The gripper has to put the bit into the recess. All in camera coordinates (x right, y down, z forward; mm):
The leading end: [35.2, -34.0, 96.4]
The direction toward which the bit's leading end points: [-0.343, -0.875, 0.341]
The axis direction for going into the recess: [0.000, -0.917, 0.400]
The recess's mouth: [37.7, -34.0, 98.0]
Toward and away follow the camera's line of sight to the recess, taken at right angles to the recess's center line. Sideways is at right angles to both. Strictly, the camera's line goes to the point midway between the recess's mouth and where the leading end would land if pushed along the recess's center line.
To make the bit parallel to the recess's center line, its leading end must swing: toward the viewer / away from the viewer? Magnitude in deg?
11° away
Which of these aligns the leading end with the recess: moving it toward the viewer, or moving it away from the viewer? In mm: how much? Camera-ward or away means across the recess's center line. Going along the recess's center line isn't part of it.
2 mm away
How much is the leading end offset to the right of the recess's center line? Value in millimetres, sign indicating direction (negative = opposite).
-2
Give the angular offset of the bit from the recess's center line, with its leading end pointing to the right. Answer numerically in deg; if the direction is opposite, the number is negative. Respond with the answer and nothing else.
-17
